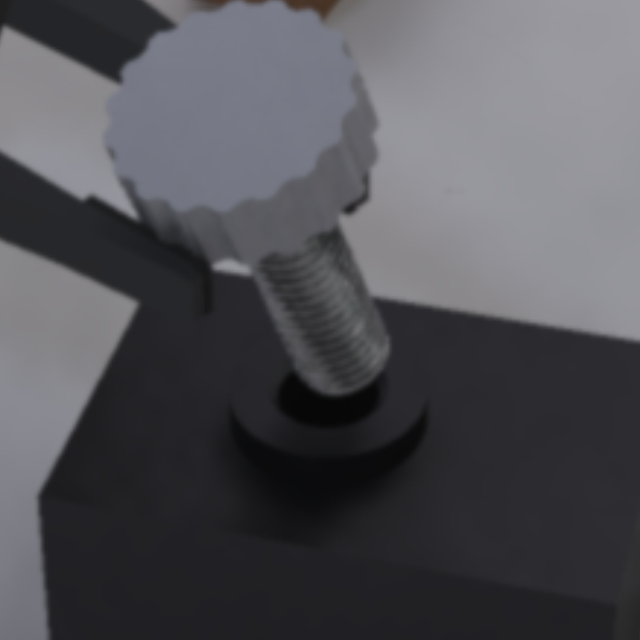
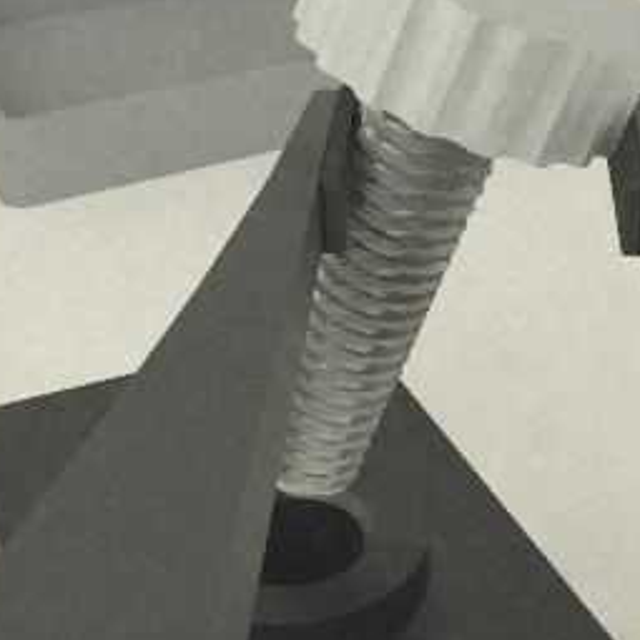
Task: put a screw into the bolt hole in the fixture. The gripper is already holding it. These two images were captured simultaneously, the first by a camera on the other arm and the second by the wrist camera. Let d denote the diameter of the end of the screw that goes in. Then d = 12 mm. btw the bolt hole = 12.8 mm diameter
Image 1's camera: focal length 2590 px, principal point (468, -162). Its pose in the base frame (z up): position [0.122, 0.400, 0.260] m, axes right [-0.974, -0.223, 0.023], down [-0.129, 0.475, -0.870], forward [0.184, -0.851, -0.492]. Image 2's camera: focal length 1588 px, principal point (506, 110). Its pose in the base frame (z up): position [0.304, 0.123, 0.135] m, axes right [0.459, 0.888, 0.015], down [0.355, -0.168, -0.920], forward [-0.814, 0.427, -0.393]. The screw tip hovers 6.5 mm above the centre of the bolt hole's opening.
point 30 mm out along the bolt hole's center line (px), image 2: (281, 243)
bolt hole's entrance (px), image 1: (328, 386)
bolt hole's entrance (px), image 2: (294, 531)
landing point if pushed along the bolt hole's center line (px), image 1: (343, 395)
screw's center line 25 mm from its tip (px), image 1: (291, 238)
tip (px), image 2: (294, 457)
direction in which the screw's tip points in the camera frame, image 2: [-0.38, 0.85, 0.36]
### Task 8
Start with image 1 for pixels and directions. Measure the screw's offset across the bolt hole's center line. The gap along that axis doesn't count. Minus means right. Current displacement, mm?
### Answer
-1.8 mm
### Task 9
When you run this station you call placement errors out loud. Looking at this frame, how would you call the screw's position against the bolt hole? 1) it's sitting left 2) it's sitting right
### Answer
2
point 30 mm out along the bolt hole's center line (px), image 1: (327, 192)
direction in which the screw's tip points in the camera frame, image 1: [0.21, 0.68, 0.71]
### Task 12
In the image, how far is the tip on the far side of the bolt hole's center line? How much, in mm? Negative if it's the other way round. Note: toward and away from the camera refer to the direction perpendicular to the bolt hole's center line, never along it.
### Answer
-1.6
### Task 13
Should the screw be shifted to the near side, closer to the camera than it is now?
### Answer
No
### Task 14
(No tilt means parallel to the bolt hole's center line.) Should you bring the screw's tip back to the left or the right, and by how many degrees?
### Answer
The left, 14°
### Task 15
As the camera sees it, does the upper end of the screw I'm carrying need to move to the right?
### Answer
Yes
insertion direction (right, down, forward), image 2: [-0.02, 0.92, 0.39]
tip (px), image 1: (343, 354)
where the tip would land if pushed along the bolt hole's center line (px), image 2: (297, 515)
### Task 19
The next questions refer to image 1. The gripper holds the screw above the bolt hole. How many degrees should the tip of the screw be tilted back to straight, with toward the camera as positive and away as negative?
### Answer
+16°
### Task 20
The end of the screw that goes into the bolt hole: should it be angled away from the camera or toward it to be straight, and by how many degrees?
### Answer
Toward the camera, 16°
